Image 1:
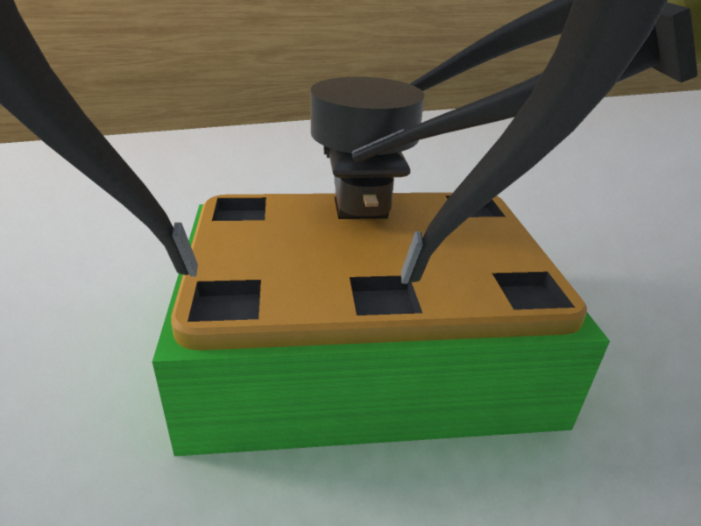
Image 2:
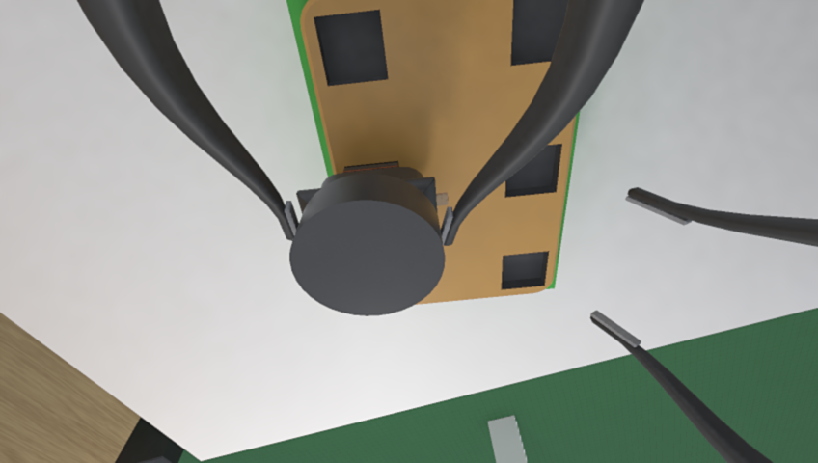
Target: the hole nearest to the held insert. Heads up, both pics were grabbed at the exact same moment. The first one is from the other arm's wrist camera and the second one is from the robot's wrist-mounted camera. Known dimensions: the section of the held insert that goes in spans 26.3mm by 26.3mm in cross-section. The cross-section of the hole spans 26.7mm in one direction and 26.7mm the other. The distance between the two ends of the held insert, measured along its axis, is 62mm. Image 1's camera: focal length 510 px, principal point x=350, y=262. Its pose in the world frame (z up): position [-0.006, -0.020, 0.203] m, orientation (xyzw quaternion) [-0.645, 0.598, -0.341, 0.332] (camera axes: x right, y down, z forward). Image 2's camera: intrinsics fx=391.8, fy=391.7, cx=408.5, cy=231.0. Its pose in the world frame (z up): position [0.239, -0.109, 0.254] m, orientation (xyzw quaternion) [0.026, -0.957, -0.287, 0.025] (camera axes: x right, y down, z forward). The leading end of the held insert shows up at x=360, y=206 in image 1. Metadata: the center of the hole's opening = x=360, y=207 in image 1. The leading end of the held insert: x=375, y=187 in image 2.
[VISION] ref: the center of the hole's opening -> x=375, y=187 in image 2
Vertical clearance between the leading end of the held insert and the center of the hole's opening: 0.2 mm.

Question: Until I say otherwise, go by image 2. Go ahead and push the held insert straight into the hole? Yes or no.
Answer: Yes. It's lined up and straight, so guide it straight in.
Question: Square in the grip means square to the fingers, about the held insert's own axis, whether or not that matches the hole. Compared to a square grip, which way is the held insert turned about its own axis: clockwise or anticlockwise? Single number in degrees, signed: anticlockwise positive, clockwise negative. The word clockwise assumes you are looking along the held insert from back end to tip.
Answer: 9
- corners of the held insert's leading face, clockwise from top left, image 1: x=336, y=197, x=379, y=196, x=387, y=217, x=340, y=217
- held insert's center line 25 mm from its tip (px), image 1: x=363, y=163
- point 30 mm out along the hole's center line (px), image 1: x=363, y=155
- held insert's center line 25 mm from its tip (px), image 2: x=372, y=213
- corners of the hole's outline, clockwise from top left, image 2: x=344, y=166, x=398, y=160, x=404, y=207, x=353, y=213
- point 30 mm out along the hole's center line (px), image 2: x=372, y=219
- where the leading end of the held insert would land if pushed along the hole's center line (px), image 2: x=375, y=187
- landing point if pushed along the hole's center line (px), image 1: x=360, y=207
